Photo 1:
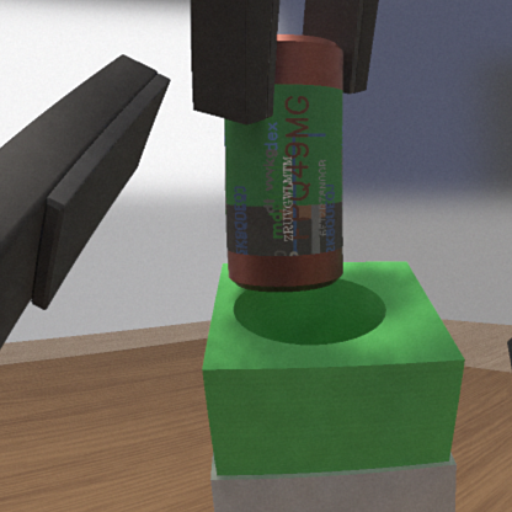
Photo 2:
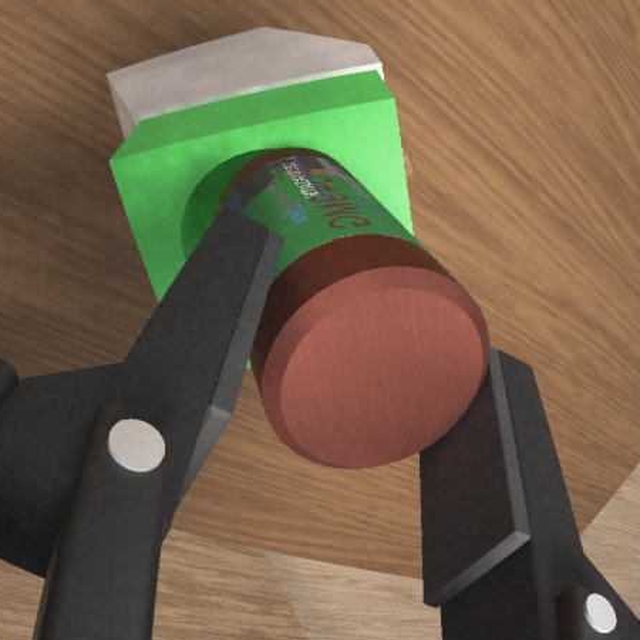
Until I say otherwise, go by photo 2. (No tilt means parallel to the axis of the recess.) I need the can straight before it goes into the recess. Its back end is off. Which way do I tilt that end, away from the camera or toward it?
Away from the camera.

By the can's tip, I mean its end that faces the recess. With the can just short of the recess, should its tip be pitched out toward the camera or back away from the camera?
Out toward the camera

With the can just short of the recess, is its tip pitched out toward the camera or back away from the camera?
Back away from the camera

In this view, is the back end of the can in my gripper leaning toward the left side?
No

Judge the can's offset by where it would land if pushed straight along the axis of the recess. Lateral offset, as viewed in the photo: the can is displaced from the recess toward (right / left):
Right

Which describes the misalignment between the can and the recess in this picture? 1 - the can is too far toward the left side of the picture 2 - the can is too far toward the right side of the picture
2

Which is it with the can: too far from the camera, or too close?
Too close to the camera, 7.3 mm.
